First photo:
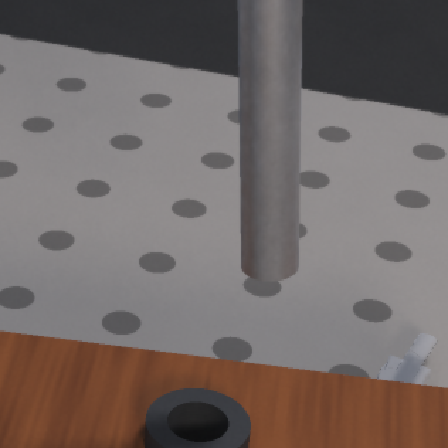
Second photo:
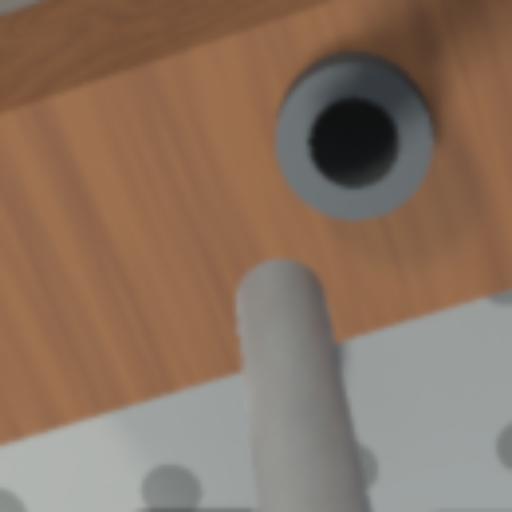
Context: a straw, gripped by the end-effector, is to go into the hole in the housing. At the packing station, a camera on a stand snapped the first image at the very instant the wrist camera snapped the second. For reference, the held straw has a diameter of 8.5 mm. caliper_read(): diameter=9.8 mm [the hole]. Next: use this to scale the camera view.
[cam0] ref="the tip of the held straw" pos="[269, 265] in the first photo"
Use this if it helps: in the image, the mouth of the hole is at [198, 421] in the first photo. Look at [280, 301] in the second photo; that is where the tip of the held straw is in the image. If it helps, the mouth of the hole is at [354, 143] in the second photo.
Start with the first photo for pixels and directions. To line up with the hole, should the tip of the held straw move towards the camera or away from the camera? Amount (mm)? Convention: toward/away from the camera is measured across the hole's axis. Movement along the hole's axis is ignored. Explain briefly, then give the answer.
The first photo: leading end at [269, 265], hole at [198, 421]
The second photo: leading end at [280, 301], hole at [354, 143]
Let g be the gap along the axis, d the offset away from the first photo's camera, and s the offset to the right in the first photo
s ≈ 8.5 mm
In the first photo it looks 23.8 mm out along the axis: 0.76 g + 0.65 d - 0.02 s = 23.8
In the second photo it looks 14.4 mm out along the axis: 0.3 g + 0.89 d + 0.35 s = 14.4
Solving: g = 28.9 mm, d = 3.1 mm
Answer: 3.1 mm towards
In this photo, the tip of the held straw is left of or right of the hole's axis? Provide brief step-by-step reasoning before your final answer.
Leading end at [269, 265], hole at [198, 421]
Gap along the axis ≈ 28.7 mm
Pushed straight in, it lands at [252, 414]
Its miss has a component of 53.9 px right
Scale that way ≈ 6.34 px/mm
Offset = 53.9 / 6.34 = 8.5 mm
Answer: right
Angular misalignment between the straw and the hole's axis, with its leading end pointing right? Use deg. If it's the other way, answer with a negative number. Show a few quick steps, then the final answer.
Leading end at [269, 265]
30 mm back along its center line: [269, 80]
If it were straight, that would be at [290, 83]
The difference has a component of 20.9 px left
At about 7.44 px/mm, that's 20.9 / 7.44 = 2.8 mm
Its rear end leans asin(2.8 / 30) = 5° that way, so its leading end points right
Answer: 5
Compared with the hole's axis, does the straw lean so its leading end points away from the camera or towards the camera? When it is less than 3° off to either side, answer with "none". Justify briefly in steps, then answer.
Leading end at [269, 265]
30 mm back along its center line: [269, 80]
If it were straight, that would be at [290, 83]
The difference has a component of 3.0 px away from the camera
At about 3.37 px/mm, that's 3.0 / 3.37 = 0.9 mm
Its rear end leans asin(0.9 / 30) = 2° that way, so its leading end points towards the camera
Answer: none
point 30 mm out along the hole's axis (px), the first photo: [211, 265]
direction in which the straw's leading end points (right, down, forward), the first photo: [0.08, 0.83, 0.55]
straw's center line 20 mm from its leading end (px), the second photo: [295, 390]
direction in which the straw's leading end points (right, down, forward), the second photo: [-0.11, -0.55, 0.83]
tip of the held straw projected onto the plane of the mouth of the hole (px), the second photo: [291, 199]
